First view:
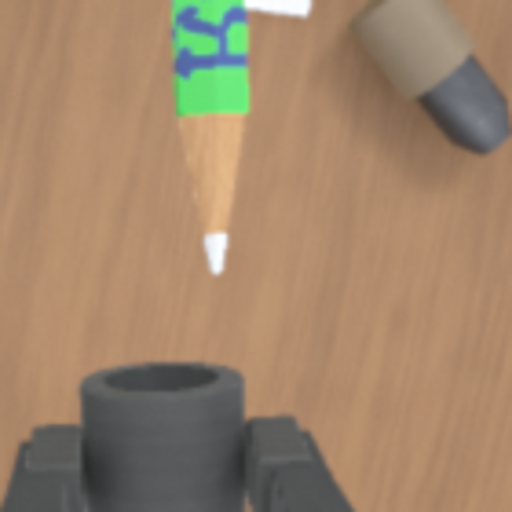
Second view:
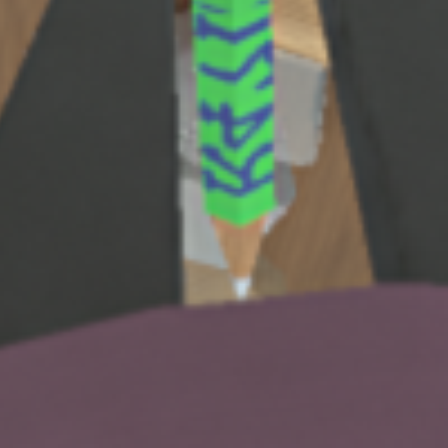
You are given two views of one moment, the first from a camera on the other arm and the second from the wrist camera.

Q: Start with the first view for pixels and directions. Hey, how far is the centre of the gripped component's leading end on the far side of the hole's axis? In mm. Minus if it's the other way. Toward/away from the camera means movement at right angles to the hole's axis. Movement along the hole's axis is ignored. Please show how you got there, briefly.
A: The first view: leading end at [216, 272], hole at [161, 378]
The second view: leading end at [241, 294], hole at [182, 402]
Let g be the gap along the axis, d the offset away from the first view's camera, and s the offset to the right in the first view
s ≈ 7.7 mm
In the first view it looks 13.9 mm out along the axis: 0.98 g + 0.22 d - 0.01 s = 13.9
In the second view it looks 13.0 mm out along the axis: 0.49 g + 0.86 d - 0.15 s = 13.0
Solving: g = 12.1 mm, d = 9.6 mm
Final answer: +9.6

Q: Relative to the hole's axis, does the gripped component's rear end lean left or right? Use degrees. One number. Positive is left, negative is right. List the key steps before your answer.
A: Leading end at [216, 272]
30 mm back along its center line: [209, 40]
If it were straight, that would be at [210, 40]
The difference has a component of 0.9 px left
At about 7.79 px/mm, that's 0.9 / 7.79 = 0.1 mm
Its rear end leans asin(0.1 / 30) = 0° that way
Final answer: 0

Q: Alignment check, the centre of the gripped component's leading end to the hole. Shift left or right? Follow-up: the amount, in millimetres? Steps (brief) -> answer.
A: Leading end at [216, 272], hole at [161, 378]
Gap along the axis ≈ 12.2 mm
Pushed straight in, it lands at [218, 361]
Its miss has a component of 57.6 px right
Scale that way ≈ 7.47 px/mm
Offset = 57.6 / 7.47 = 7.7 mm
Final answer: 7.7 mm left
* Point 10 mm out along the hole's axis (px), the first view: [158, 302]
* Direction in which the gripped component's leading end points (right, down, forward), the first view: [0.06, 0.97, 0.22]
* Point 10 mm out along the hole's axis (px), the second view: [178, 362]
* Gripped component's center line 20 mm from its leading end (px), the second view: [237, 197]
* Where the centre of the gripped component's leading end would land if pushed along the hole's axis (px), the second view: [243, 343]

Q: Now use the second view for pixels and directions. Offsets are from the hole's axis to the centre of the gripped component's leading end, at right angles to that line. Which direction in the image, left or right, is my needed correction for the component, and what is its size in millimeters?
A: Left, 8.9 mm

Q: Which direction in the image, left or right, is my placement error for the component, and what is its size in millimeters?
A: Right, 8.9 mm

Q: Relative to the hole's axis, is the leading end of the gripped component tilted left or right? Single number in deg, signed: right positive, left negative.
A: 0
